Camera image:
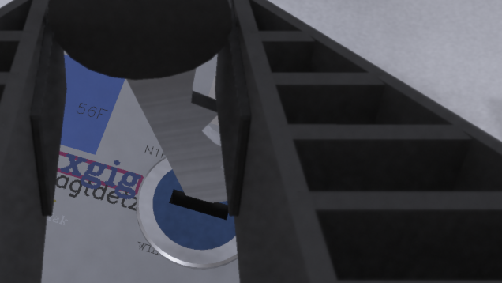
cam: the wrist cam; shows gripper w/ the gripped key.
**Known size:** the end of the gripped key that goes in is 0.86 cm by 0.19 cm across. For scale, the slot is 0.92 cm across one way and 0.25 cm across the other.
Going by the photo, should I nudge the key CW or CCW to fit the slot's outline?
Nudge it 18° CW.
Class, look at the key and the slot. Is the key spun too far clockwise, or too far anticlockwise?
anticlockwise
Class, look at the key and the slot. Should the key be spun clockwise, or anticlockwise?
clockwise
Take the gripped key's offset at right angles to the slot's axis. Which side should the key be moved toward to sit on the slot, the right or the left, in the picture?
left
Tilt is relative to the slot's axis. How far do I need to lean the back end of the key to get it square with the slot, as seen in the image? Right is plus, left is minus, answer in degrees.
18°
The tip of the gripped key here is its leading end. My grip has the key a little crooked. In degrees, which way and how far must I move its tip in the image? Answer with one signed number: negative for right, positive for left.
18°
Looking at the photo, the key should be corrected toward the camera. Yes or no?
No
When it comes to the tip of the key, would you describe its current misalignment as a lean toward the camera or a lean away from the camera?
Toward
